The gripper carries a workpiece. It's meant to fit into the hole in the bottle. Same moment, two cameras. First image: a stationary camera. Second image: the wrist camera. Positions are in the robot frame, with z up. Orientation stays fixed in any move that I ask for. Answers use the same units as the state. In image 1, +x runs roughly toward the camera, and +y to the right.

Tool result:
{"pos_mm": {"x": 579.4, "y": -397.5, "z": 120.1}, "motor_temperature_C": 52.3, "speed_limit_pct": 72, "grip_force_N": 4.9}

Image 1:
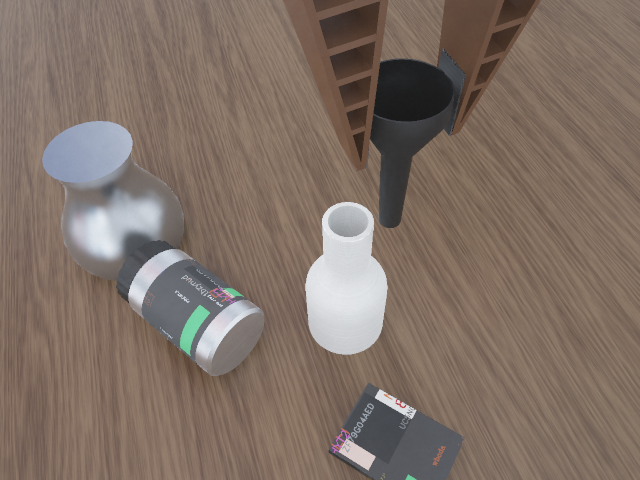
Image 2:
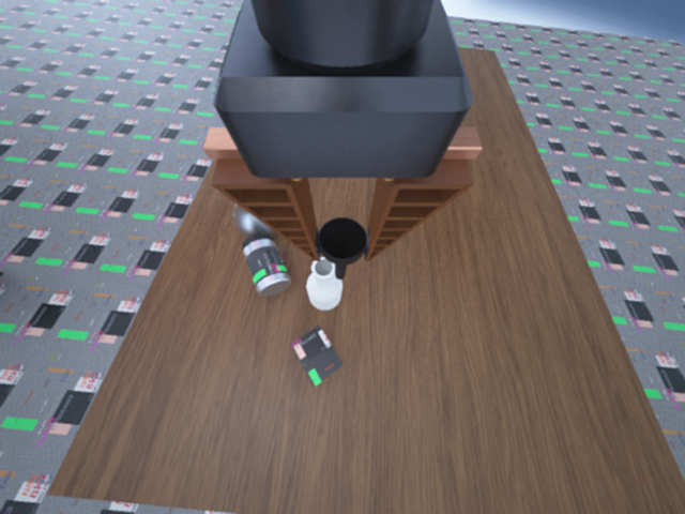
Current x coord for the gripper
579.4
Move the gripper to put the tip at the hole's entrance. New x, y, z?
{"x": 578.9, "y": -418.6, "z": 117.3}
